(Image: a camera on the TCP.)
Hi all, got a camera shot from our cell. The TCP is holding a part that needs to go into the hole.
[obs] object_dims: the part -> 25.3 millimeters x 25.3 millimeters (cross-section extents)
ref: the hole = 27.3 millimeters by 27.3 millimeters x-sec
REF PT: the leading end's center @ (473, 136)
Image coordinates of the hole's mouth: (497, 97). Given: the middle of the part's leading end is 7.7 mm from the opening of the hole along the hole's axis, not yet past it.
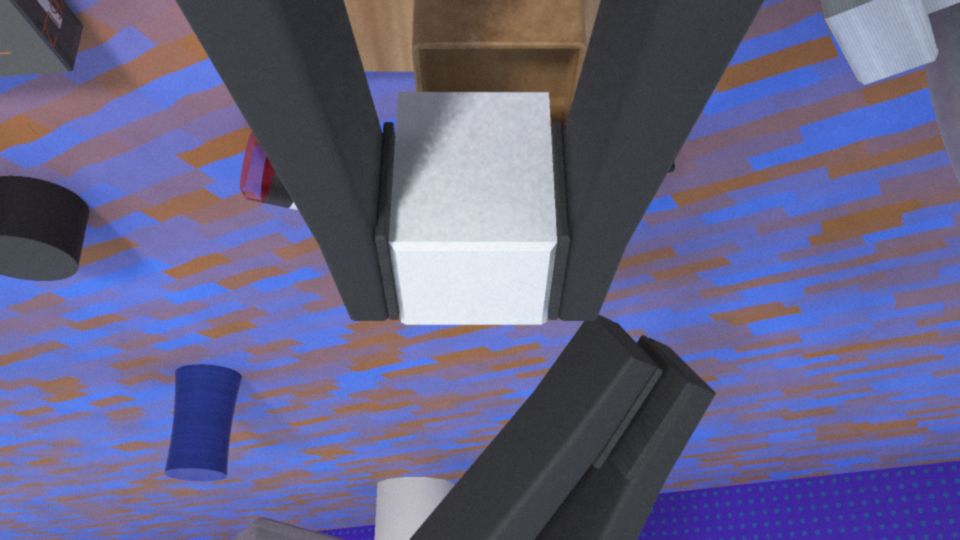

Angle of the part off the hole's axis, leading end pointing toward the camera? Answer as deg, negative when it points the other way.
-7
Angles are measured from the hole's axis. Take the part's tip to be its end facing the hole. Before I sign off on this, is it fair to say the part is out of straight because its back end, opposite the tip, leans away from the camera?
No
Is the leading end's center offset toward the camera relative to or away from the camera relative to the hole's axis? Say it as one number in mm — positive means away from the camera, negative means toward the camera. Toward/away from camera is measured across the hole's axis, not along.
1.4
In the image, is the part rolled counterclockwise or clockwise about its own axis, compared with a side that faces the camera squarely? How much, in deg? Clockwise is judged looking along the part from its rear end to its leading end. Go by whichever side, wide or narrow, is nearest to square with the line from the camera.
0 deg
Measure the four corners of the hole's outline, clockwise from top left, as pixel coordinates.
(418, 48), (580, 48), (565, 138), (426, 138)
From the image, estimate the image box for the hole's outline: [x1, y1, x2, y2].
[418, 48, 580, 138]
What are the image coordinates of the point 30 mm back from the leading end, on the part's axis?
(473, 279)
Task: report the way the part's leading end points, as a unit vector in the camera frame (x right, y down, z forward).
[0.00, -0.85, 0.52]
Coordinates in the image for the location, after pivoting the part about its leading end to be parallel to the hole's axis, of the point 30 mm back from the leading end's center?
(474, 289)
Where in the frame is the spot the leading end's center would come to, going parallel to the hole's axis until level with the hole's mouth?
(473, 101)
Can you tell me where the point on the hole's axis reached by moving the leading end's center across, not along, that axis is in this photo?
(498, 132)
